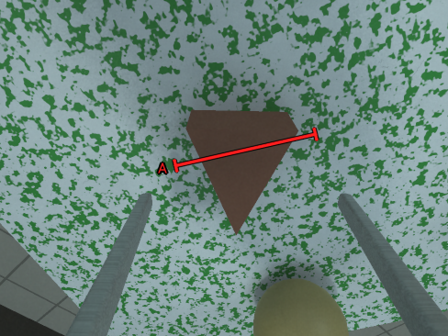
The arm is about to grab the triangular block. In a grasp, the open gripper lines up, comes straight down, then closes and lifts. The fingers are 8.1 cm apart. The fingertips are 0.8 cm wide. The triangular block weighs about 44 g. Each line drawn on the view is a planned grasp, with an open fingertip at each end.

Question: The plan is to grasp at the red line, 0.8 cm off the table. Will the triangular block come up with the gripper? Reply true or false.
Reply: true
